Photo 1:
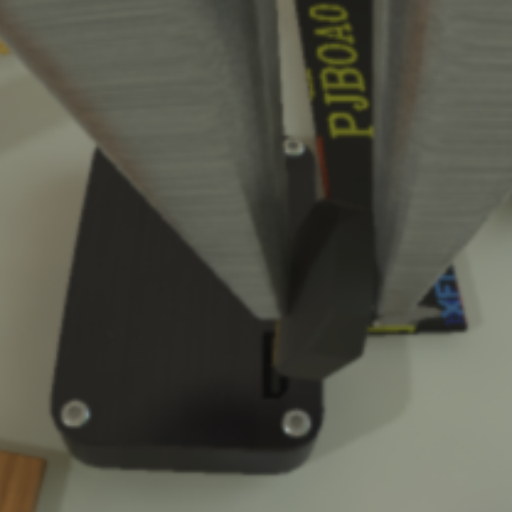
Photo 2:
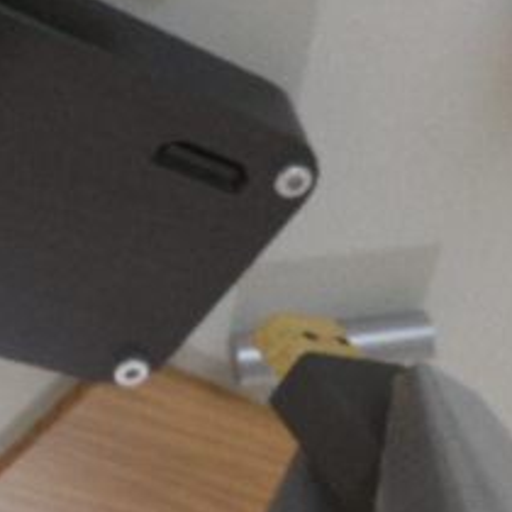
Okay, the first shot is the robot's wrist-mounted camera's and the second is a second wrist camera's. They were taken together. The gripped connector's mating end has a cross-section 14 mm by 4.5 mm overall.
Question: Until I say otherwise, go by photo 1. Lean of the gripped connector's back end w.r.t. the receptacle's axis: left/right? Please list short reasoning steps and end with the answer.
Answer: Tip at [290, 324]
30 mm back along its center line: [354, 261]
If it were straight, that would be at [314, 202]
The difference has a component of 49.5 px right
At about 8.3 px/mm, that's 49.5 / 8.3 = 6.0 mm
Its back end leans asin(6.0 / 30) = 12° that way, so its tip points left
=> right
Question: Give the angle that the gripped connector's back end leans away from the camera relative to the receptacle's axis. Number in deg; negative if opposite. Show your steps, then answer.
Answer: Tip at [290, 324]
30 mm back along its center line: [354, 261]
If it were straight, that would be at [314, 202]
The difference has a component of 43.6 px toward the camera
At about 6.53 px/mm, that's 43.6 / 6.53 = 6.7 mm
Its back end leans asin(6.7 / 30) = 13° that way, so its tip points away from the camera
=> -13
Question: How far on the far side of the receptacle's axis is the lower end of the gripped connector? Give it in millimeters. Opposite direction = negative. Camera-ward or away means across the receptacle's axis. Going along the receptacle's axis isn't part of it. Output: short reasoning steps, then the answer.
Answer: Photo 1: tip at [290, 324], receptacle at [275, 364]
Photo 2: tip at [296, 329], receptacle at [203, 165]
Let g be the gap along the axis, d the offset away from photo 1's camera, and s the offset to the right in photo 1
s ≈ 1.1 mm
In photo 1 it looks 6.6 mm out along the axis: 0.46 g + 0.89 d - 0.01 s = 6.6
In photo 2 it looks 21.8 mm out along the axis: 0.67 g - 0.64 d - 0.39 s = 21.8
Solving: g = 27.0 mm, d = -6.5 mm
=> -6.5
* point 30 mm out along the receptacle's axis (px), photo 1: [291, 278]
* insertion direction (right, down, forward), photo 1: [-0.13, 0.50, 0.86]
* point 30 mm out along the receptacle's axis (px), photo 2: [258, 333]
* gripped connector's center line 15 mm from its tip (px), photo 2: [369, 418]
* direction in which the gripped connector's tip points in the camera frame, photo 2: [-0.55, -0.57, 0.61]
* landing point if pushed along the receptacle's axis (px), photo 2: [242, 181]
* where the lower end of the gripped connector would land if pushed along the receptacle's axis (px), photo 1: [275, 395]
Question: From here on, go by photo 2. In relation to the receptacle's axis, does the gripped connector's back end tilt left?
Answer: no
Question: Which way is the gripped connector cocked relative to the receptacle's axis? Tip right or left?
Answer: left
